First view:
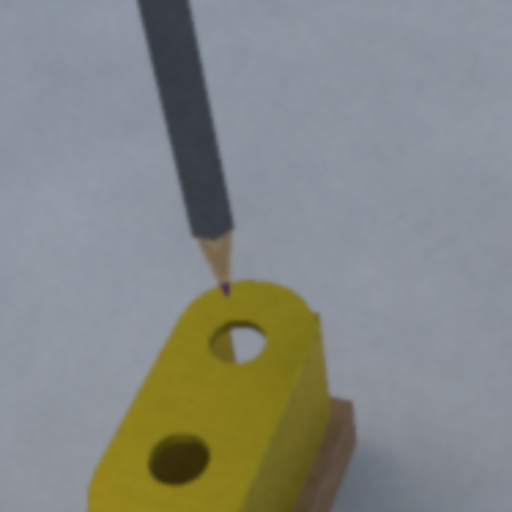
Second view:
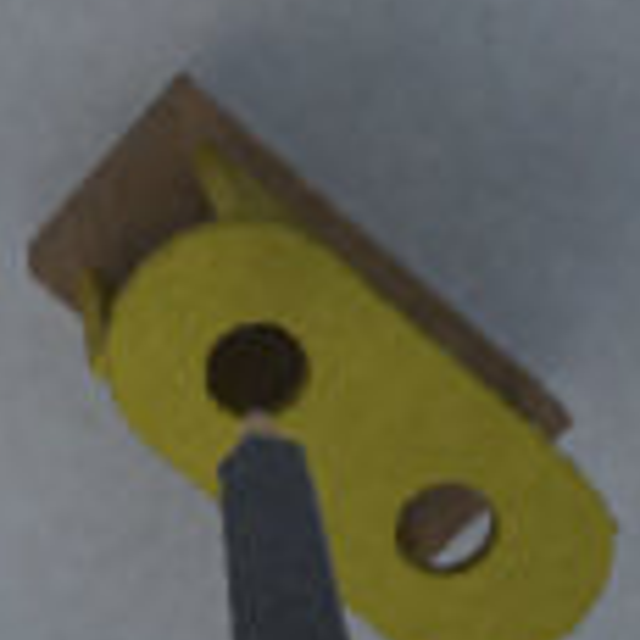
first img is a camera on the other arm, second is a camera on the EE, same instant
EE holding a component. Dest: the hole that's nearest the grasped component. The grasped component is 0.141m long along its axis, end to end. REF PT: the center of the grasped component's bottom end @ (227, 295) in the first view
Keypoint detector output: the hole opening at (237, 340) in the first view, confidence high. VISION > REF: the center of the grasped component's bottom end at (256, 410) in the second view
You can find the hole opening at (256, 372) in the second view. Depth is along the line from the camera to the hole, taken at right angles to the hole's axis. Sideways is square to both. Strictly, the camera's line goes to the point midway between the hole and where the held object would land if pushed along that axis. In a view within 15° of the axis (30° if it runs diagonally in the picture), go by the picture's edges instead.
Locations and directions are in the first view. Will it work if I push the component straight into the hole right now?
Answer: No. Tilt the component's back end 5.0° towards the camera, pivoting on its leading end. Shift the component 1.6 mm towards the camera. Then guide it straight in.
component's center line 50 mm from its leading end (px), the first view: (178, 69)
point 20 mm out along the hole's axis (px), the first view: (223, 269)
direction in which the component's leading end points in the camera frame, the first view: [0.09, 0.77, 0.63]
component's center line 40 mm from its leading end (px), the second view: (284, 589)
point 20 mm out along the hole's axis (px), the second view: (286, 442)
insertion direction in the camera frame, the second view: [0.02, -0.30, 0.95]
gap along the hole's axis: 11.4 mm
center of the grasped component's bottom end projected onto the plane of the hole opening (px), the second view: (241, 372)
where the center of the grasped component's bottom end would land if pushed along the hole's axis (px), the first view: (234, 334)
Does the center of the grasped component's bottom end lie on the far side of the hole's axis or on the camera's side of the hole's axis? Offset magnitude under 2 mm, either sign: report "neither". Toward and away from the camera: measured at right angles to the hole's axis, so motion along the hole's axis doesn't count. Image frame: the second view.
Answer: neither
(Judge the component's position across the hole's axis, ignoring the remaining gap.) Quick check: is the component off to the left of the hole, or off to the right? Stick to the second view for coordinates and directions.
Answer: It's off to the left.
